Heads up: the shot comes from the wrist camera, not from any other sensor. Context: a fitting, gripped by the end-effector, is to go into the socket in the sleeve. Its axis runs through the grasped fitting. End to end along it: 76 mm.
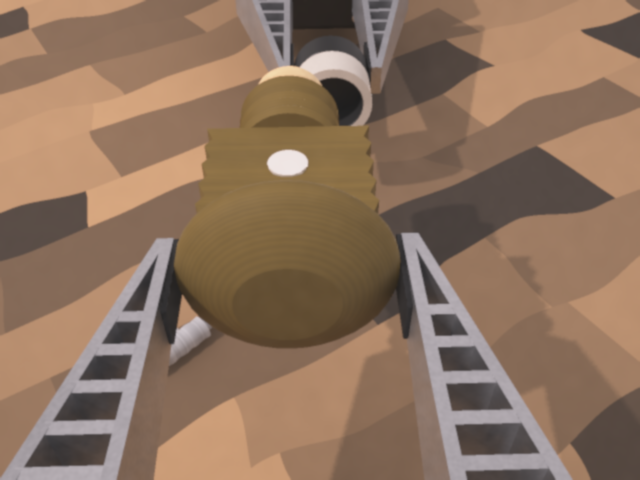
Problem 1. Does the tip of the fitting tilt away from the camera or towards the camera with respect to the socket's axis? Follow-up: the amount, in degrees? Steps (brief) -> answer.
Tip at [290, 94]
50 mm back along its center line: [288, 217]
If it were straight, that would be at [288, 209]
The difference has a component of 7.7 px away from the camera
At about 3.48 px/mm, that's 7.7 / 3.48 = 2.2 mm
Its tail end leans asin(2.2 / 50) = 3° that way, so its tip points towards the camera
Final answer: Towards, 3°
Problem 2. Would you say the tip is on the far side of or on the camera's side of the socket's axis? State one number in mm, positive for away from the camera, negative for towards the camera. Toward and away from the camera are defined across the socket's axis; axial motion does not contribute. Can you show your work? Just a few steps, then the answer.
Tip at [290, 94], socket at [332, 105]
Gap along the axis ≈ 28.8 mm
Pushed straight in, it lands at [290, 47]
Its miss has a component of 59.3 px towards the camera
Scale that way ≈ 2.84 px/mm
Offset = 59.3 / 2.84 = 20.9 mm
Final answer: -20.9
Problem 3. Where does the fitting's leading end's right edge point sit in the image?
[322, 93]
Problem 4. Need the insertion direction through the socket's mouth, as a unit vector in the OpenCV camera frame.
[-0.03, -0.67, 0.74]
